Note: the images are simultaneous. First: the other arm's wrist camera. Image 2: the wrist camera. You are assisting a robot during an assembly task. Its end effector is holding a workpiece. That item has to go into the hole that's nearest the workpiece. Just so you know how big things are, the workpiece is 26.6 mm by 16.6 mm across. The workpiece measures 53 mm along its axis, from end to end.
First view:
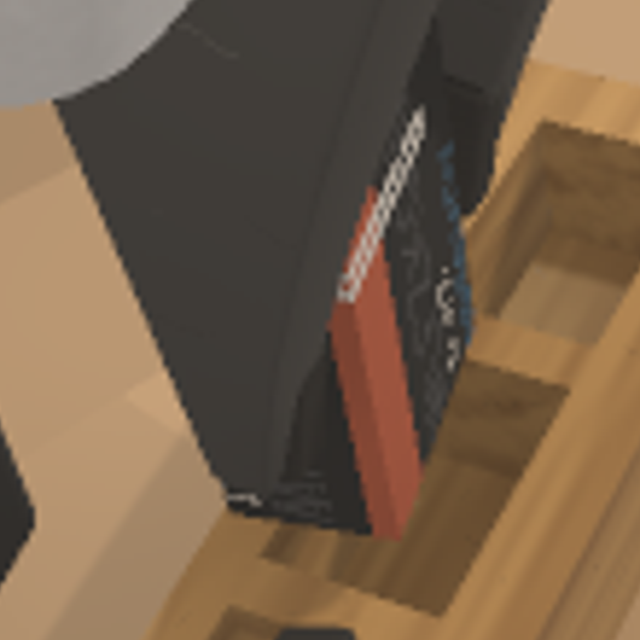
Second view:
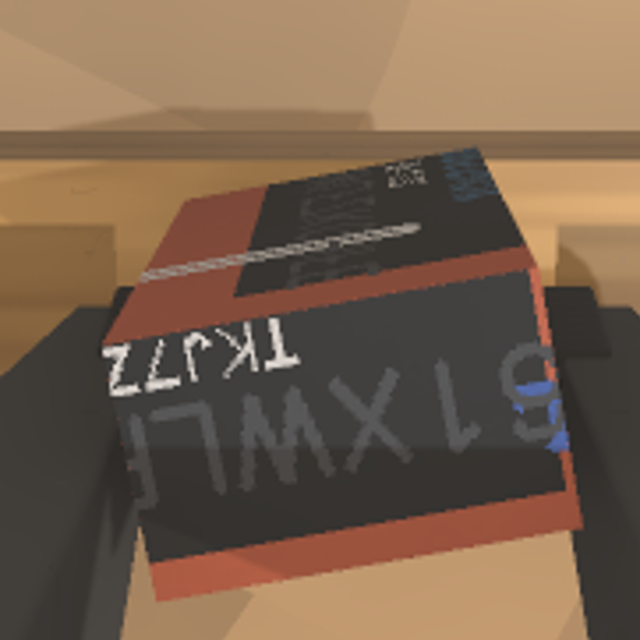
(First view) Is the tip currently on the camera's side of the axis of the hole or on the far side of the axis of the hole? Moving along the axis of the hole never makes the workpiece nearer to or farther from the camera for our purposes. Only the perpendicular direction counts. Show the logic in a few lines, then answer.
The first view: tip at [355, 417], hole at [418, 470]
The second view: tip at [347, 262], hole at [336, 325]
Let g be the gap along the axis, d the offset away from the first view's camera, and s the offset to the right in the first view
s ≈ -4.9 mm
In the first view it looks 6.0 mm out along the axis: 0.63 g + 0.77 d + 0.02 s = 6.0
In the second view it looks -5.7 mm out along the axis: 0.24 g - 0.6 d + 0.77 s = -5.7
Solving: g = 3.9 mm, d = 4.8 mm
Answer: Far side
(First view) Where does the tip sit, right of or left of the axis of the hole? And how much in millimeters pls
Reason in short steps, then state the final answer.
Tip at [355, 417], hole at [418, 470]
Gap along the axis ≈ 3.8 mm
Pushed straight in, it lands at [360, 442]
Its miss has a component of 51.0 px left
Scale that way ≈ 10.44 px/mm
Offset = 51.0 / 10.44 = 4.9 mm
Answer: Left, 4.9 mm
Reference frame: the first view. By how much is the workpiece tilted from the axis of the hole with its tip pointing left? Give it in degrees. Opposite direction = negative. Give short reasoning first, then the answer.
Tip at [355, 417]
10 mm back along its center line: [341, 346]
If it were straight, that would be at [341, 346]
The difference has a component of 0.0 px right
At about 10.93 px/mm, that's 0.0 / 10.93 = 0.0 mm
Its back end leans asin(0.0 / 10) = 0° that way
Answer: 0
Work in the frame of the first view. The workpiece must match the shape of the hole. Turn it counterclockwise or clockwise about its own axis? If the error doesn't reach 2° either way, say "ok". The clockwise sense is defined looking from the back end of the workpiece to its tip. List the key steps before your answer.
Across its tip, its midline runs from [274, 405] to [439, 429]
Matched to the hole, that would run from [280, 393] to [433, 441]
So it's rolled about 10° counterclockwise
Answer: Clockwise
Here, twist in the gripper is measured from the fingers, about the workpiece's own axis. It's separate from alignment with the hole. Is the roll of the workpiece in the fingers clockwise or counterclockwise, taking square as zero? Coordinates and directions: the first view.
Counterclockwise
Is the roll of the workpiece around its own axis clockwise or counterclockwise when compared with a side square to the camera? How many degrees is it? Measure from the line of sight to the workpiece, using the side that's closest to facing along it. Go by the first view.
Clockwise, 26°
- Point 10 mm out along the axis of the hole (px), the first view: [406, 402]
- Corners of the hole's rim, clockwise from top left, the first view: [397, 337], [571, 388], [442, 619], [258, 556]
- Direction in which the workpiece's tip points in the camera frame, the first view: [-0.01, 0.60, 0.80]
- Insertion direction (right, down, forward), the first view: [-0.01, 0.60, 0.80]
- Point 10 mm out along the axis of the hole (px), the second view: [334, 352]
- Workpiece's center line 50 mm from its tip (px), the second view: [344, 424]
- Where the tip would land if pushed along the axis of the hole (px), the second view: [347, 254]
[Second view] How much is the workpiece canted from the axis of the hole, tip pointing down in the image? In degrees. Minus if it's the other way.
0
